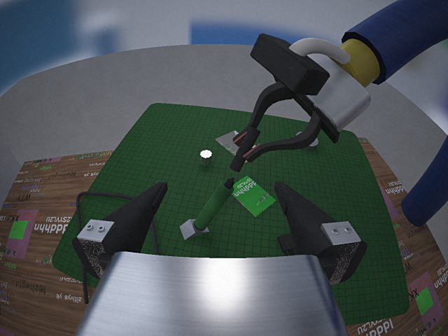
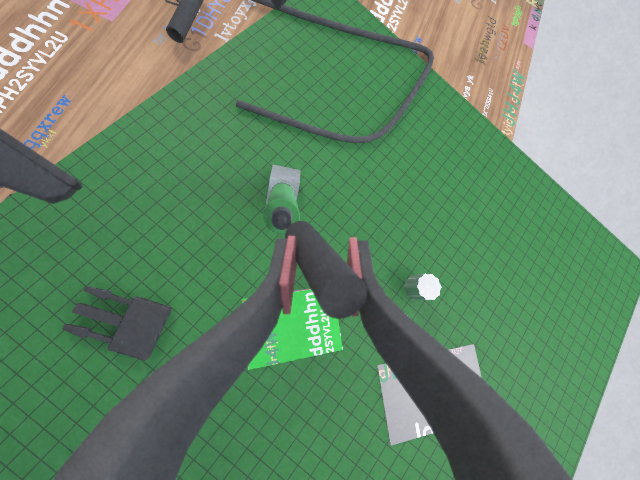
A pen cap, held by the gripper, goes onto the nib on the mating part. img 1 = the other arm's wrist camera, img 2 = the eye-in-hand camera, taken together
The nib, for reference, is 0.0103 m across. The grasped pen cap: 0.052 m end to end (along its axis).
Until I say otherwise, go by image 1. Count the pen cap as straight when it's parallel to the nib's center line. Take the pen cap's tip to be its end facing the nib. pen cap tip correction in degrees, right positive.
-7

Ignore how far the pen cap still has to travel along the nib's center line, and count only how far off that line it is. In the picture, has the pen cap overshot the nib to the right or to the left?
It has overshot to the left.

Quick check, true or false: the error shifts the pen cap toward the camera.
False

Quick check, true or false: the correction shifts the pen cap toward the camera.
True

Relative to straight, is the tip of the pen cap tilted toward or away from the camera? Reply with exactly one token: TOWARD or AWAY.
TOWARD
